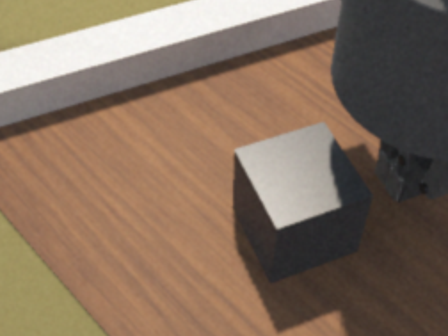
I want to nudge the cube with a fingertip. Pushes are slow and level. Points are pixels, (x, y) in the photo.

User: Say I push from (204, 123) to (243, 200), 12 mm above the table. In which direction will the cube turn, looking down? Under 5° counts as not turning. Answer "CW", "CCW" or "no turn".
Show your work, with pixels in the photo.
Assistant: In the photo, it goes mostly down.
The center of mass is at (297, 201). Projected to the push's height, it's at (295, 212).
The push's line passes left of the center of mass.
Pushing down, left of the center of mass, turns it counterclockwise.
Answer: CCW
